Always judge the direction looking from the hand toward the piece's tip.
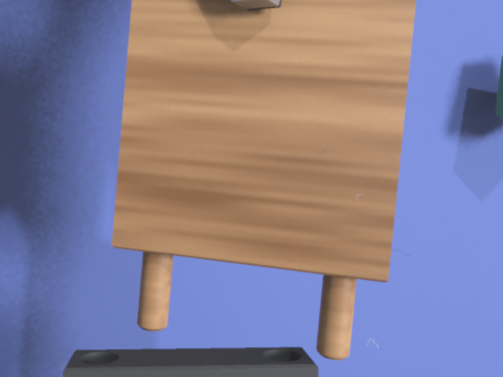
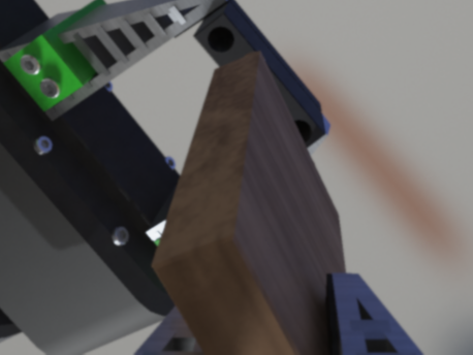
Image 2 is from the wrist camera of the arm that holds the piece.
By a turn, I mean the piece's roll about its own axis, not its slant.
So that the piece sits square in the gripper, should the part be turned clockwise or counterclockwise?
clockwise
